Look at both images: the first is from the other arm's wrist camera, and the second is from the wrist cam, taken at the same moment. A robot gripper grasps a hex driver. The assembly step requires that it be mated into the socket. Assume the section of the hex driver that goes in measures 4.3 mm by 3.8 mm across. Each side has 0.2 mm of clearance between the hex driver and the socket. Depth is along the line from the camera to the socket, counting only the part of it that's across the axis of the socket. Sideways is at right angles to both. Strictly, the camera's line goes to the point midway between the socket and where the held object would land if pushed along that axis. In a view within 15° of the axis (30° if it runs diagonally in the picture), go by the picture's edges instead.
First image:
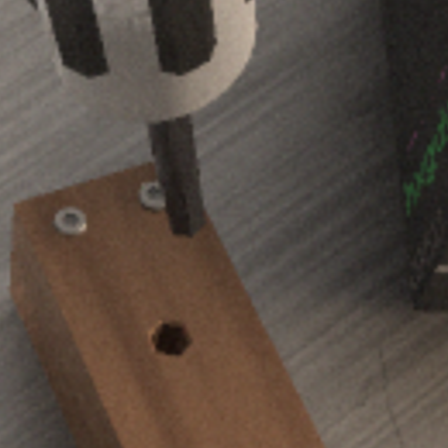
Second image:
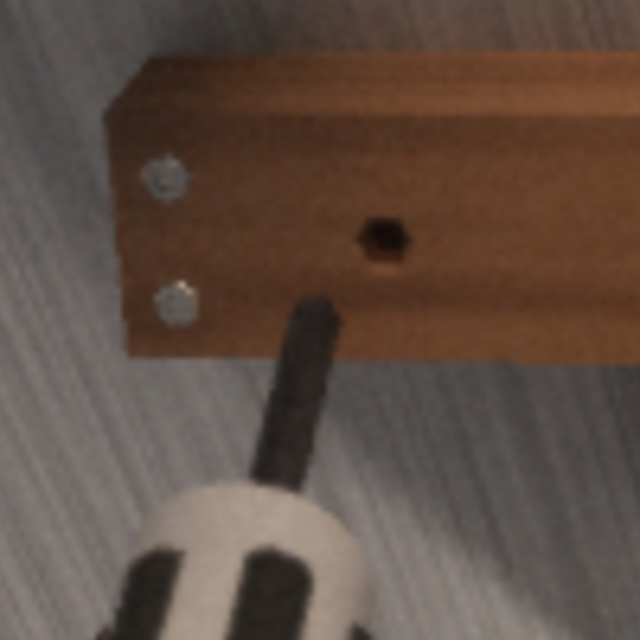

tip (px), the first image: (186, 222)
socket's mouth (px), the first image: (169, 338)
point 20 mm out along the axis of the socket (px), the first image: (193, 246)
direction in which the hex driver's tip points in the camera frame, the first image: [0.22, 0.31, 0.93]
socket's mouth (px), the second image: (383, 244)
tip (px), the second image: (316, 315)
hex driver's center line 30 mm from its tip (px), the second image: (259, 551)
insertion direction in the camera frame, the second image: [0.13, -0.56, 0.82]
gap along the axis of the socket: 20 mm
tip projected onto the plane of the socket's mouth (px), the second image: (348, 237)
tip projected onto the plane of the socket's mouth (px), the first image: (164, 315)

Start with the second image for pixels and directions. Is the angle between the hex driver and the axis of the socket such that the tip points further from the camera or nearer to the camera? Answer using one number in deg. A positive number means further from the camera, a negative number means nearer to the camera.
-13

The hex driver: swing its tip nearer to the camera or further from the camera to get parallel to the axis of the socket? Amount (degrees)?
further, 13°

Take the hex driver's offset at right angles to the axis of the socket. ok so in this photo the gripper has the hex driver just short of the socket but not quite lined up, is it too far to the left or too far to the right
too far to the left

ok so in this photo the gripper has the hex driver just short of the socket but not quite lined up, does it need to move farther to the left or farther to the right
farther to the right
